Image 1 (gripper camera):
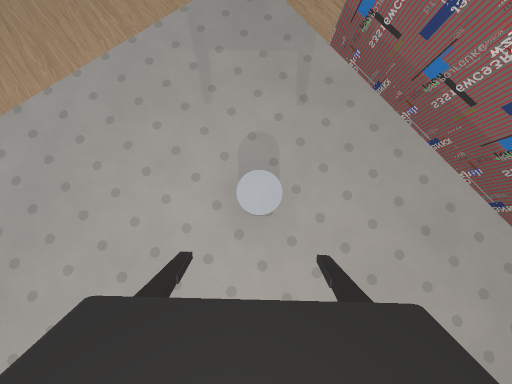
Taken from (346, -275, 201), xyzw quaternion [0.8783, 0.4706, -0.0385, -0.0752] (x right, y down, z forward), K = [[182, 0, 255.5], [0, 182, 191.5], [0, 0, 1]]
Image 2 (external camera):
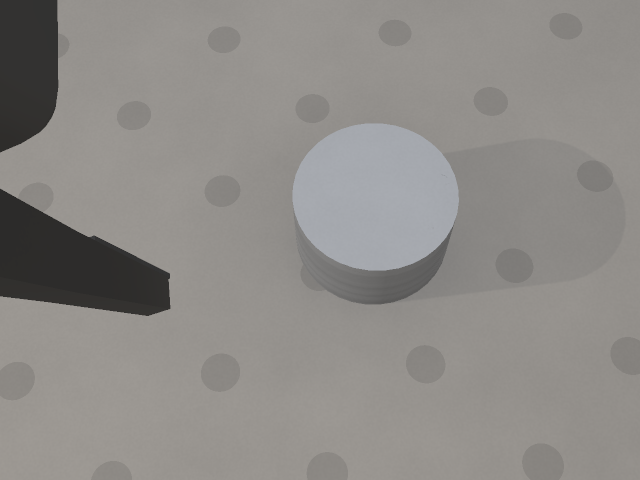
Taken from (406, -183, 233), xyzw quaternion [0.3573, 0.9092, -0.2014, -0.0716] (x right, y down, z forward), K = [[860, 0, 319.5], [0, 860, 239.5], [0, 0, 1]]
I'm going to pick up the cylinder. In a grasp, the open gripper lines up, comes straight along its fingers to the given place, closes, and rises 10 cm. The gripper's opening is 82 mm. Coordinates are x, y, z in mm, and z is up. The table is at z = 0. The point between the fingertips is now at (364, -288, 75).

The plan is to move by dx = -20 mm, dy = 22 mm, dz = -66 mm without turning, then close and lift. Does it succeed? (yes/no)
no

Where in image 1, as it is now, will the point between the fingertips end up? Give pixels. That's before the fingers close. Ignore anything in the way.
(261, 216)
